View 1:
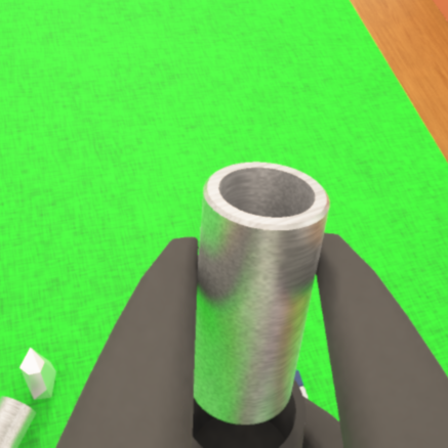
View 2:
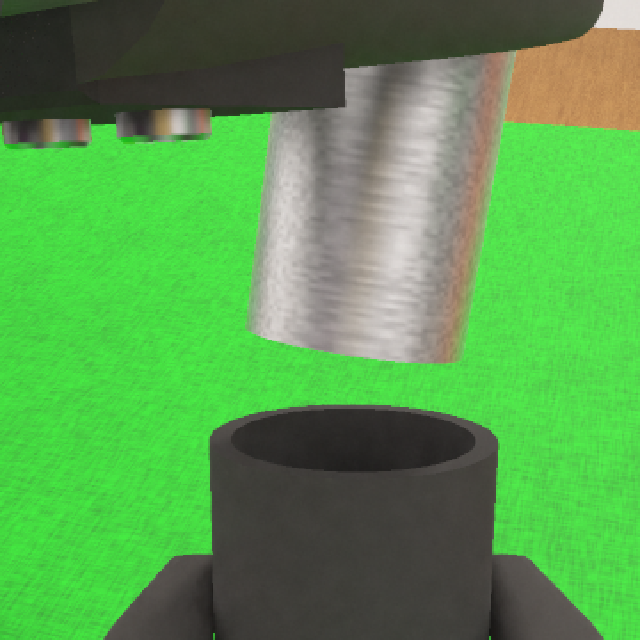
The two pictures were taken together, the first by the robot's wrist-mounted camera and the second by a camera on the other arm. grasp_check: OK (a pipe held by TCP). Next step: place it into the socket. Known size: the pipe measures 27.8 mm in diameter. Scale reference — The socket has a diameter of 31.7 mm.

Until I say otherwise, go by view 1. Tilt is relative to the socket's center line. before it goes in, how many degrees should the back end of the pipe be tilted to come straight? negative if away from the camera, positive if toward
+7°
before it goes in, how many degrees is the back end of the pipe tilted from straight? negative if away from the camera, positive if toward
-7°
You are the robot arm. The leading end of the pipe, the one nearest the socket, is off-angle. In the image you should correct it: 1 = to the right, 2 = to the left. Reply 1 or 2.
1
